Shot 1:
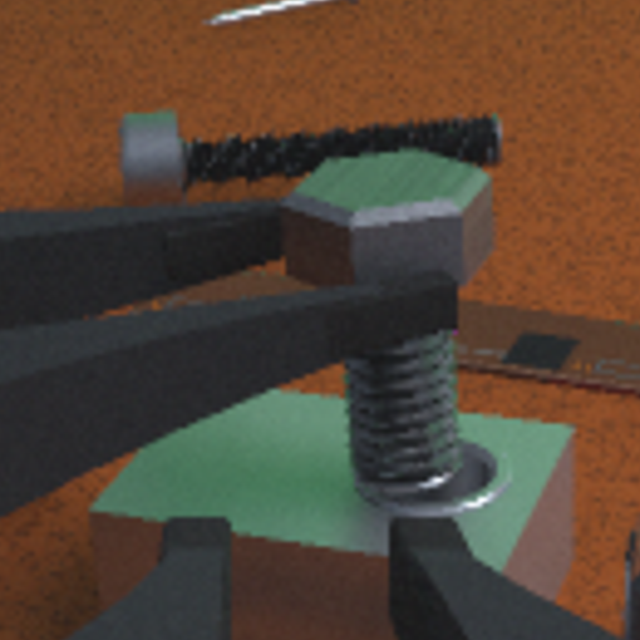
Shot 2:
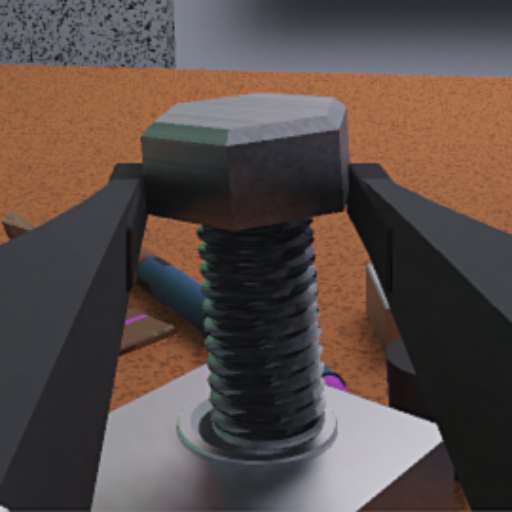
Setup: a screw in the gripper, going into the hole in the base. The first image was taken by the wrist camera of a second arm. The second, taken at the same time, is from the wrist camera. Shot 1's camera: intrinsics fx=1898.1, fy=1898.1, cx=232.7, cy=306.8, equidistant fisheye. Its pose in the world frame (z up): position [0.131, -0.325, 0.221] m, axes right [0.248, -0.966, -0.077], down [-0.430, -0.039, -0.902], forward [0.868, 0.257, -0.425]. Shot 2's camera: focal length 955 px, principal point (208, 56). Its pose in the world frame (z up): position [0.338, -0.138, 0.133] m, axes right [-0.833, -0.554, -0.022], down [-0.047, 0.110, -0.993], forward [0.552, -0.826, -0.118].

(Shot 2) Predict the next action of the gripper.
Swing the screw's back end 3.1 deg right, pivoting on its tip. Move the screw 2.1 mm left and 5.8 mm away from the camera. Then push it straight in.
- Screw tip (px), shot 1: (406, 469)
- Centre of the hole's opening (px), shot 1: (432, 468)
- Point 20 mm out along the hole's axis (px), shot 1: (429, 369)
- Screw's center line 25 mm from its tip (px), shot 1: (397, 339)
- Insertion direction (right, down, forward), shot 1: [0.08, 0.90, 0.42]
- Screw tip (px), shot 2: (269, 422)
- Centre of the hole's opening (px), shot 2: (256, 419)
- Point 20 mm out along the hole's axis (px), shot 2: (255, 309)
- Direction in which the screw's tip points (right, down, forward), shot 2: [0.08, 0.99, 0.12]
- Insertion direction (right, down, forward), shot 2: [0.02, 0.99, 0.12]
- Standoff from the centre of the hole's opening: 2.5 mm
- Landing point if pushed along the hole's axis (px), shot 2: (269, 435)
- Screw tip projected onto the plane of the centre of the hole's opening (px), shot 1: (406, 481)
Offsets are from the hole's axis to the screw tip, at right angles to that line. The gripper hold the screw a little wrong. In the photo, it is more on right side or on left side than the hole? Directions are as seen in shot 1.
Left side
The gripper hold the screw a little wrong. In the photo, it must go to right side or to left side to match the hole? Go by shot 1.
Right side
